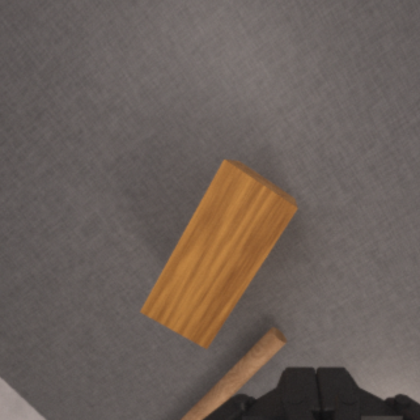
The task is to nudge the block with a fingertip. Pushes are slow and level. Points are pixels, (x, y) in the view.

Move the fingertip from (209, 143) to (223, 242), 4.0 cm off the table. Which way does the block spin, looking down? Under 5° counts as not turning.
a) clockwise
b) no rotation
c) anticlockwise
a
